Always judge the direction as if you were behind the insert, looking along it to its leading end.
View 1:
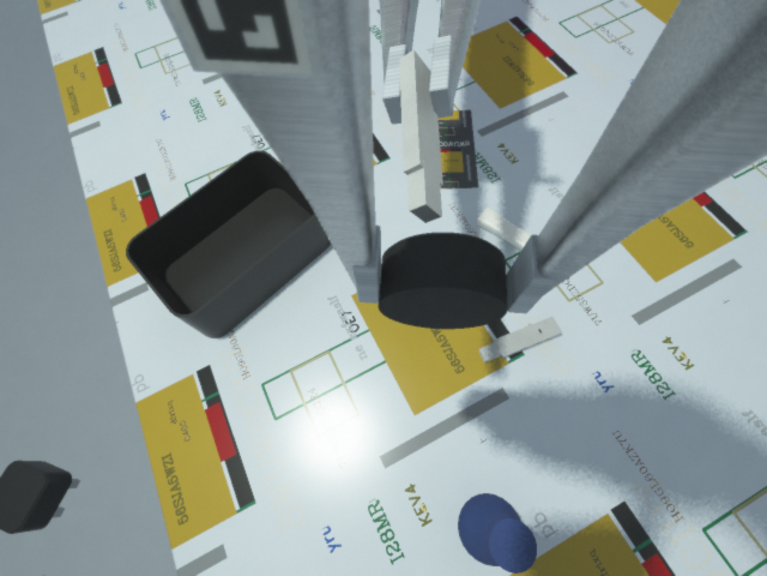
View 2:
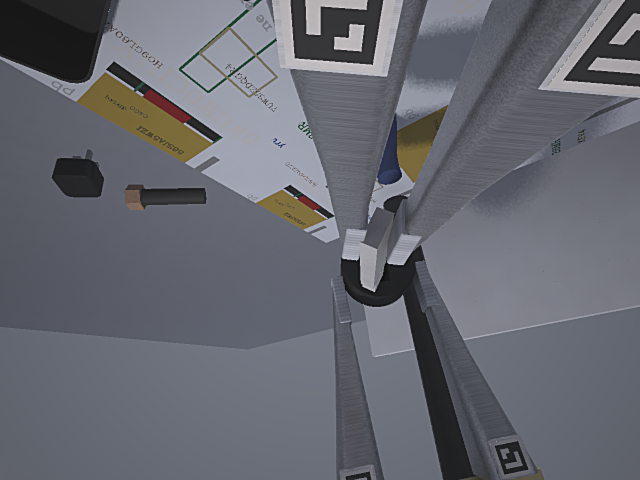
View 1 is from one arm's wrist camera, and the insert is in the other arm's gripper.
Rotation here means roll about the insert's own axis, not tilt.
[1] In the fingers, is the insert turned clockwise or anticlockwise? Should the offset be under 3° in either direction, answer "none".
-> clockwise

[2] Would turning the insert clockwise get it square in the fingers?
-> no

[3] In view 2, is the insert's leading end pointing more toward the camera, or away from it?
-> away
